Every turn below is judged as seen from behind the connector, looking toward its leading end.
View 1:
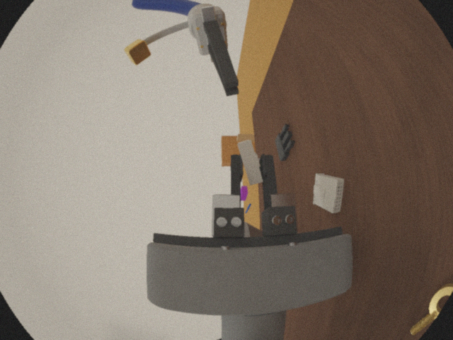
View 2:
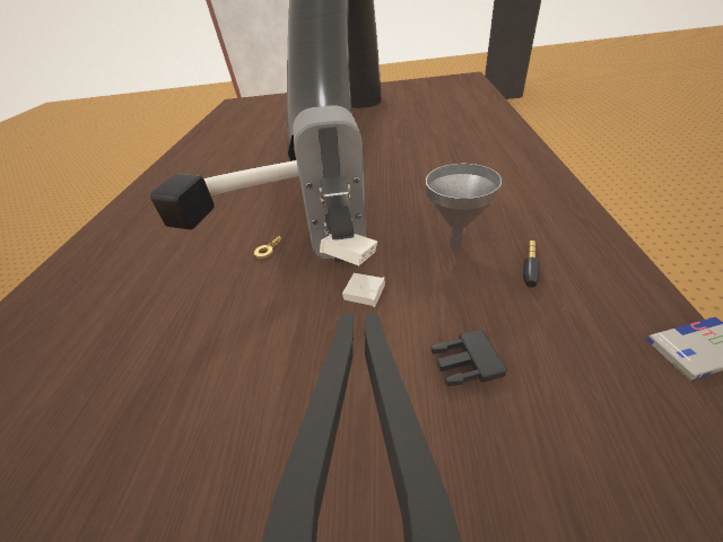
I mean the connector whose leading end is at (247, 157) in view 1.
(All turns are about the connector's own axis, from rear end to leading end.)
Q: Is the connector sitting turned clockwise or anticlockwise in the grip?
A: anticlockwise
